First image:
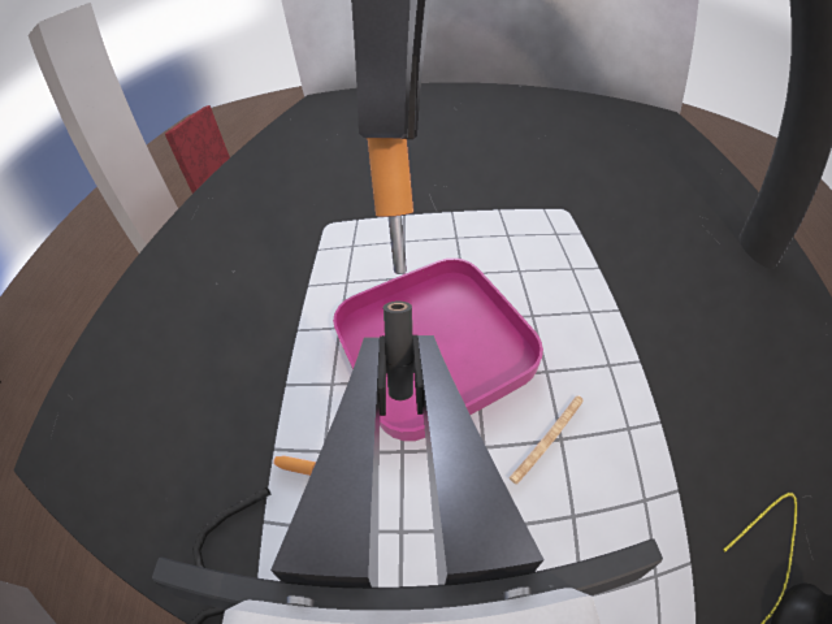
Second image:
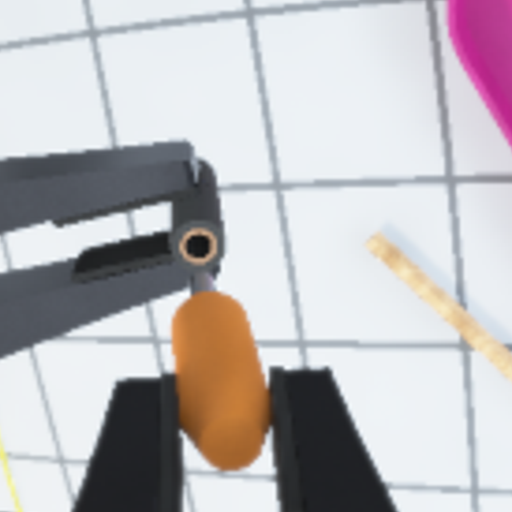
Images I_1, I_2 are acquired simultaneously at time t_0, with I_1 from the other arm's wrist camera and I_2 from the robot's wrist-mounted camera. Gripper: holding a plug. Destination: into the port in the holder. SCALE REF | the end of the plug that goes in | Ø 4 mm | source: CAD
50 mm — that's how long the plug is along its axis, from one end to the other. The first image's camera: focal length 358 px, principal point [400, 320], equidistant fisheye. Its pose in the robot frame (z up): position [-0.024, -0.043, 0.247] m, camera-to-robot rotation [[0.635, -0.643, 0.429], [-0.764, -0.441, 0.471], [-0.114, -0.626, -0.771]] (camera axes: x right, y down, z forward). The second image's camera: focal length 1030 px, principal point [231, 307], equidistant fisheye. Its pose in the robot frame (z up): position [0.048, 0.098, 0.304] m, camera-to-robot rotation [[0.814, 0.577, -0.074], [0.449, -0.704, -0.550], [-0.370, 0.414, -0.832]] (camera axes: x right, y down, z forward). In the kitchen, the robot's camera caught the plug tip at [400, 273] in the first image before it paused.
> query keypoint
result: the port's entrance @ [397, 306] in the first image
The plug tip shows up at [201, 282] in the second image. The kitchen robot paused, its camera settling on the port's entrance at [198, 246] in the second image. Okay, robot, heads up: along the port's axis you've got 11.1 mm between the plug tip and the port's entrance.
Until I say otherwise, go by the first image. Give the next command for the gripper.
Tilt the plug's rear end 3.7 degrees right and 2.6 degrees to the near side, pivoting on its leading end. Shift the plug 1.2 mm left. Then push it straight in.
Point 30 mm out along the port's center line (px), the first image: [394, 210]
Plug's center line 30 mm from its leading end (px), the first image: [390, 172]
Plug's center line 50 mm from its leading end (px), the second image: [231, 443]
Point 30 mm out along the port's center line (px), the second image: [206, 331]
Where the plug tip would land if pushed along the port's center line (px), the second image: [198, 253]
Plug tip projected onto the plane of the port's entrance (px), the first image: [401, 307]
